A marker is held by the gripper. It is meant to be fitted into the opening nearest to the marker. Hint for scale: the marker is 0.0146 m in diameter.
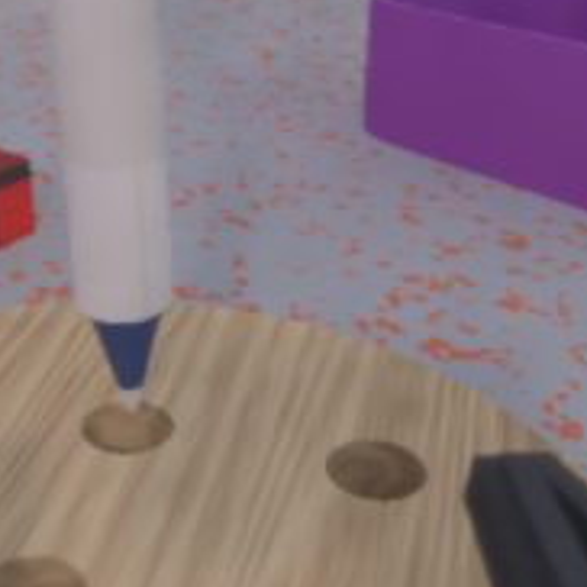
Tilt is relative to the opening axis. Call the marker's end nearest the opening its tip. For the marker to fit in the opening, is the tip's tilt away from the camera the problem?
Yes
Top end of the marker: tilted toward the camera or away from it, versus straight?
Toward
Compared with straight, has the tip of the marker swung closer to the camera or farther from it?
farther
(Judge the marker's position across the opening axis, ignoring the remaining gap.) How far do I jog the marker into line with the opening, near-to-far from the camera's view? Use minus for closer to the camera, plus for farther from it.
+3.0 mm
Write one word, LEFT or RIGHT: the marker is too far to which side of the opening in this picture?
RIGHT
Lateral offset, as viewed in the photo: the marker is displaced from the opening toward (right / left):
Right
